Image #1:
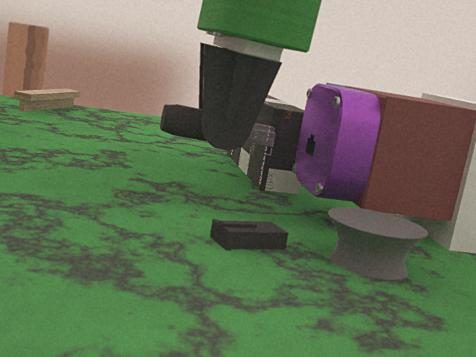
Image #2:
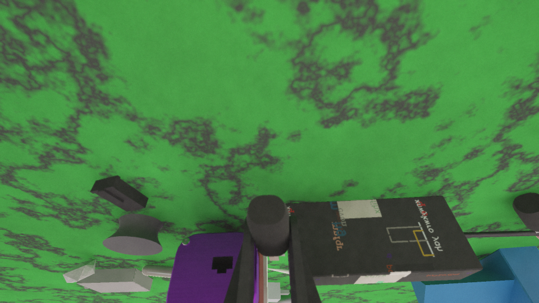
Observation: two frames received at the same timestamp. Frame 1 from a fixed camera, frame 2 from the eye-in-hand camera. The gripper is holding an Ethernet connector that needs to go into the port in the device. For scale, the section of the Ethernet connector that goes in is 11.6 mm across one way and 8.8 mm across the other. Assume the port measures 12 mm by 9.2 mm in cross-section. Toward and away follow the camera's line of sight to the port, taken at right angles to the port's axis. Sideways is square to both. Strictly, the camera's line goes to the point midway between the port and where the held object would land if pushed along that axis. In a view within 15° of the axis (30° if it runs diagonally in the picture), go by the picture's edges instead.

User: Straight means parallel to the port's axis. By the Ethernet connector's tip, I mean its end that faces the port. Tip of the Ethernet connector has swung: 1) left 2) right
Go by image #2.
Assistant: 2
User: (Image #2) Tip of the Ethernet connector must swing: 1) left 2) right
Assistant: 1
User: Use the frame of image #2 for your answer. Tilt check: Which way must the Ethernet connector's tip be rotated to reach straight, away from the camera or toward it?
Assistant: The tip must be rotated 2° toward the camera.
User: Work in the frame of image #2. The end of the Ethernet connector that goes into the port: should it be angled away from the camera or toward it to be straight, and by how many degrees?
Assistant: Toward the camera, 2°
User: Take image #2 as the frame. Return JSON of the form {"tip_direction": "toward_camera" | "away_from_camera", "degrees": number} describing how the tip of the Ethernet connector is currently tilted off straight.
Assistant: {"tip_direction": "away_from_camera", "degrees": 2}
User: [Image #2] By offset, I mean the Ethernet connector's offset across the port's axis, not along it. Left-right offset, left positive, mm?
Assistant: -29.5 mm
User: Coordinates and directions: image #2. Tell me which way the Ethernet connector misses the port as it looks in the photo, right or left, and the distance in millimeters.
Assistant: Right, 29.5 millimeters
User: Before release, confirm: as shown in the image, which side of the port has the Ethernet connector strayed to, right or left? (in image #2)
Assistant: Right
